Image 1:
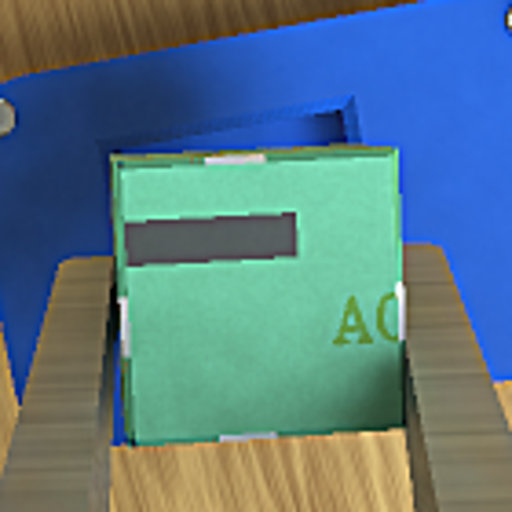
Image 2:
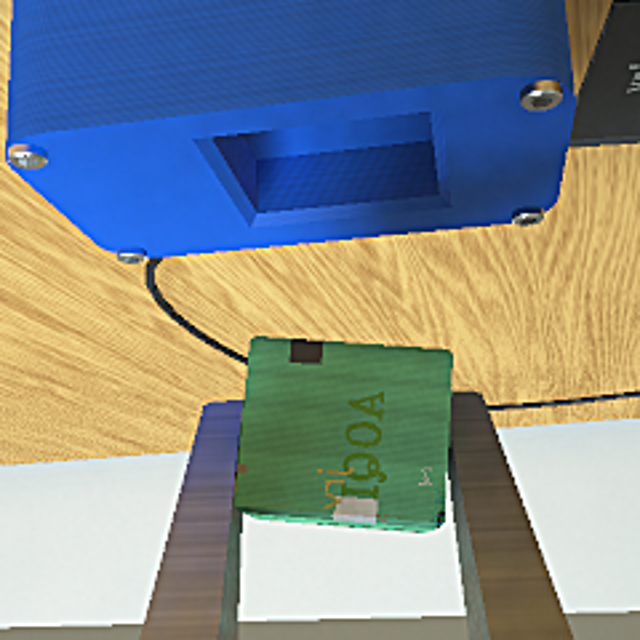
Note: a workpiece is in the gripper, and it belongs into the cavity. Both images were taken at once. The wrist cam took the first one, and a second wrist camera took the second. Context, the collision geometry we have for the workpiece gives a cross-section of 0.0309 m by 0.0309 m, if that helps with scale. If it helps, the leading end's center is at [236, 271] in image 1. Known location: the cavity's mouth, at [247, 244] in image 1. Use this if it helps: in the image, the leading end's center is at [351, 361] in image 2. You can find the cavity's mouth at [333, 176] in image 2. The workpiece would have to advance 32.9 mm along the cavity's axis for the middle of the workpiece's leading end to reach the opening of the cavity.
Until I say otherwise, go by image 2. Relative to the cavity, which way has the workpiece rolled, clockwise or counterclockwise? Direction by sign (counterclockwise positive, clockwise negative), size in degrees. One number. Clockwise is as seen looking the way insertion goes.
-8
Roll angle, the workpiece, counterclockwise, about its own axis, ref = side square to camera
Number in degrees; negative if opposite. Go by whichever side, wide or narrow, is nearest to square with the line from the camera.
1
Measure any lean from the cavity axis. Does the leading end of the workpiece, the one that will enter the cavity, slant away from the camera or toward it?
toward
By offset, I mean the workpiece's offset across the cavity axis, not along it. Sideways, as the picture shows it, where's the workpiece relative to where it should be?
Too far right
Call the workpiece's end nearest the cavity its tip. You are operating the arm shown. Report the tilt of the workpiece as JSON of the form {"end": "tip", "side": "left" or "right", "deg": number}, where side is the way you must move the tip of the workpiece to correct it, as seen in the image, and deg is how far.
{"end": "tip", "side": "left", "deg": 7}
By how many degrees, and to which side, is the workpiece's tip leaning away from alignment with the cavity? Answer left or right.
7 degrees, right
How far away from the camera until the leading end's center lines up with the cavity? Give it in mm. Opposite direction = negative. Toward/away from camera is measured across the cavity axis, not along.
-1
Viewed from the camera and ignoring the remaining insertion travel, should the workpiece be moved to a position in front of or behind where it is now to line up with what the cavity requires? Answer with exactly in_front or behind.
in_front
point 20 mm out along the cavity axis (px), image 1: [248, 264]
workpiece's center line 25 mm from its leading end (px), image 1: [261, 296]
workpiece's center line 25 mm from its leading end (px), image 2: [340, 512]
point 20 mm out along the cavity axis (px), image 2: [338, 286]
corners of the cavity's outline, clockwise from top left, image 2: [208, 143], [430, 117], [440, 204], [257, 223]
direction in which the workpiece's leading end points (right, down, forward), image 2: [0.08, -0.98, 0.20]
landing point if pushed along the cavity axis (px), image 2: [342, 178]
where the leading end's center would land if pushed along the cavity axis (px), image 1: [236, 237]
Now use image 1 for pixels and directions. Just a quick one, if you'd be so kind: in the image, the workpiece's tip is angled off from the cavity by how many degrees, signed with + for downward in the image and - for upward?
+3°
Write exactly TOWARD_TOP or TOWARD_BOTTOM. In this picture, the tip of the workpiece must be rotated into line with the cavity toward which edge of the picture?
TOWARD_TOP
